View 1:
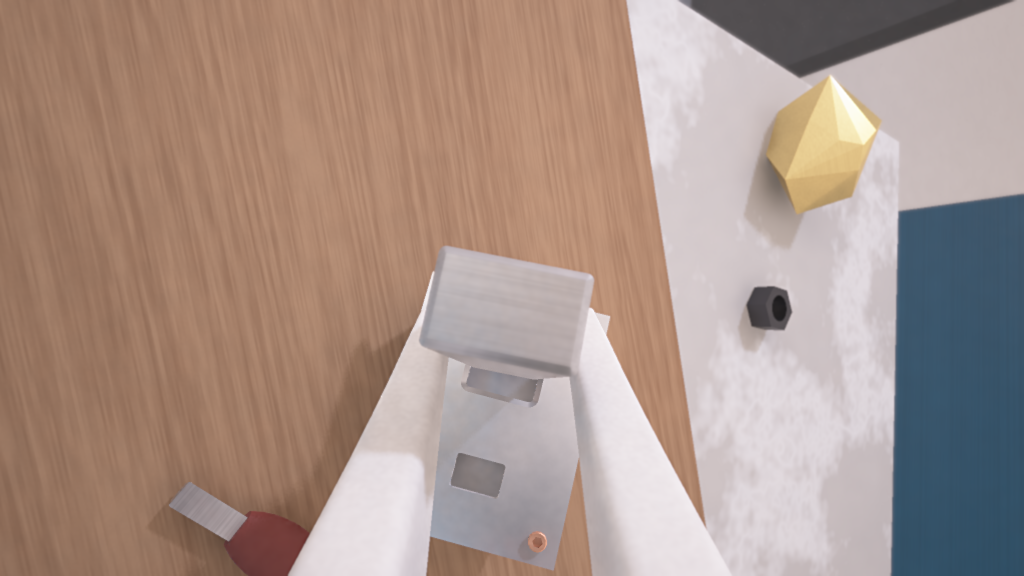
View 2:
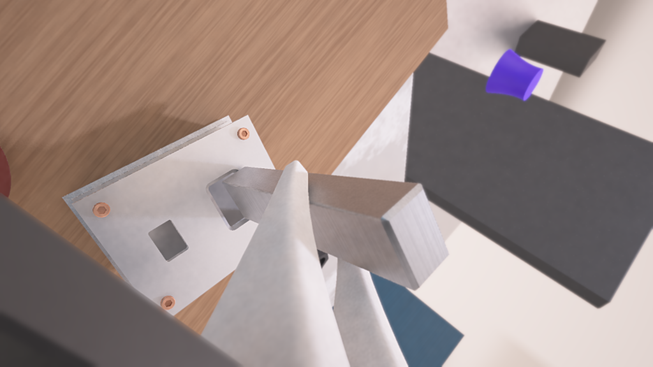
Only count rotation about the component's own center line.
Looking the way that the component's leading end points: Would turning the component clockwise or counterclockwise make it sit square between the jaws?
Counterclockwise
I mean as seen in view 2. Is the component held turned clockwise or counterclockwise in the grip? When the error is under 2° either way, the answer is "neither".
Clockwise
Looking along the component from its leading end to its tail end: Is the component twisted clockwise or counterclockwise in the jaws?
Counterclockwise
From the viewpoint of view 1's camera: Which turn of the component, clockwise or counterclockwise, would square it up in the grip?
Counterclockwise
